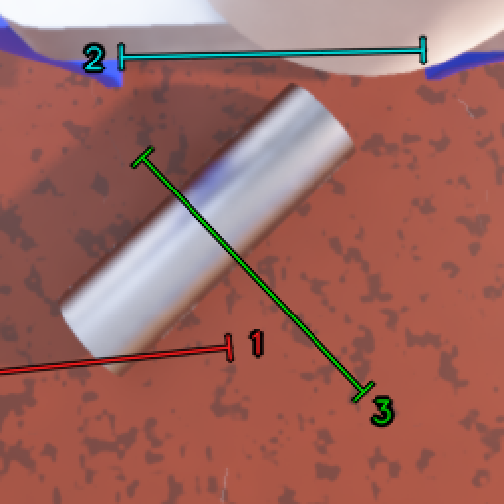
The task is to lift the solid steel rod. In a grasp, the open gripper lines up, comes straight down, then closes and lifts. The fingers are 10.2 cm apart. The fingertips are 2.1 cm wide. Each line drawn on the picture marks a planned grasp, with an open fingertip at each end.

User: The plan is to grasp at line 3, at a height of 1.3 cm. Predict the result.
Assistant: It's held firmly, and lifts cleanly.
